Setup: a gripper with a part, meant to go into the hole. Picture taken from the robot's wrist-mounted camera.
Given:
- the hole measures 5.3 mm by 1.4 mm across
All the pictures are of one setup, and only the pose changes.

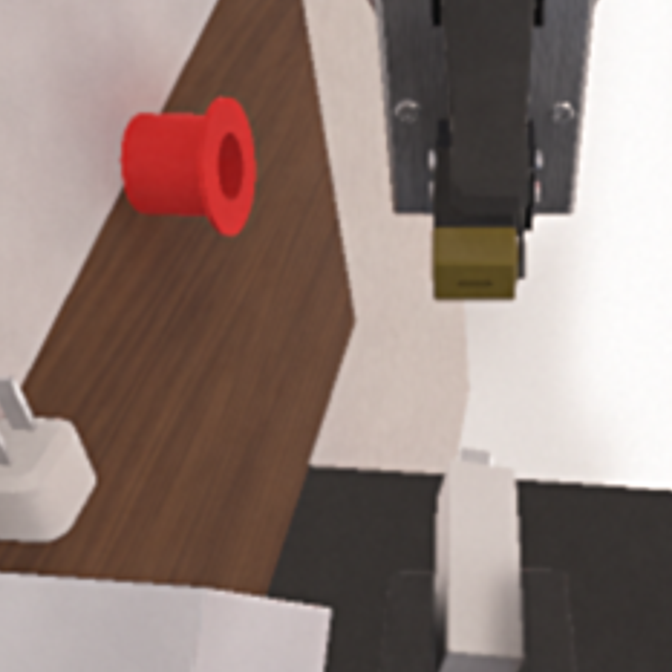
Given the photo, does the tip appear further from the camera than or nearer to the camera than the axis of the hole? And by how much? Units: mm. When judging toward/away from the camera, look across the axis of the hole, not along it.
4.6 mm further

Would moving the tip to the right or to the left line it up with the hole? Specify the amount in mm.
0.1 mm right

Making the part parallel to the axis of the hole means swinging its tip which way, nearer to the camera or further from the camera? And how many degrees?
12° nearer

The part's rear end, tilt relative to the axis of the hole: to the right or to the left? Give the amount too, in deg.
0°
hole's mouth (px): (474, 283)

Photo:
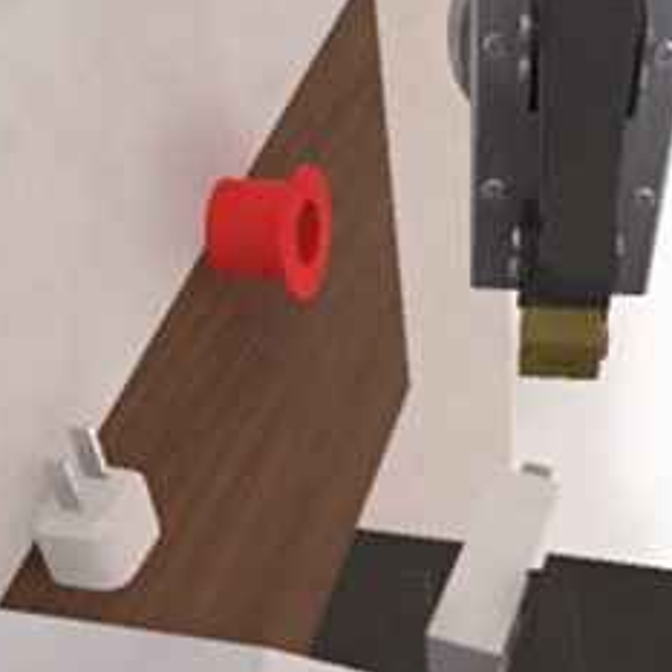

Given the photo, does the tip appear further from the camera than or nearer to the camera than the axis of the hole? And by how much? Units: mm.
1.5 mm nearer

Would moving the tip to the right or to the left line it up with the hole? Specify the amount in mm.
2.8 mm right

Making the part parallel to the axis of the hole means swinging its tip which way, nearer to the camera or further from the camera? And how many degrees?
13° nearer

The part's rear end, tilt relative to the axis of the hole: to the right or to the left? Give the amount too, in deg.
13° left
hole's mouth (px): (559, 362)
